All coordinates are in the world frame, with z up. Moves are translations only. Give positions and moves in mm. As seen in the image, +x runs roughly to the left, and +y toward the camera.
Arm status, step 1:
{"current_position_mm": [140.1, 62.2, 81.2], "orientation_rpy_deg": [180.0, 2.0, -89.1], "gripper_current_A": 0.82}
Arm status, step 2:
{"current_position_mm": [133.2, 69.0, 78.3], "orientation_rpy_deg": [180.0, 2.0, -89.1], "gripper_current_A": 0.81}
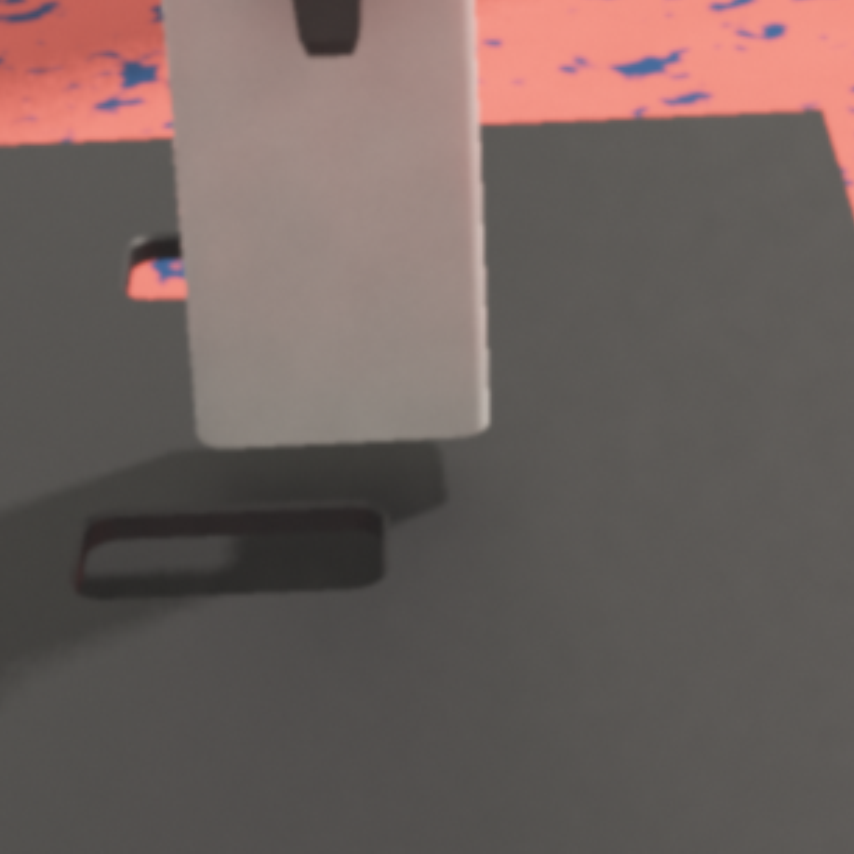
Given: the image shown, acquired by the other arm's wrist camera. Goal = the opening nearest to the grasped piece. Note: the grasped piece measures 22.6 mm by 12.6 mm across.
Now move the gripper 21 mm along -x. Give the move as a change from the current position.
[-21.0, 0.0, 0.0]
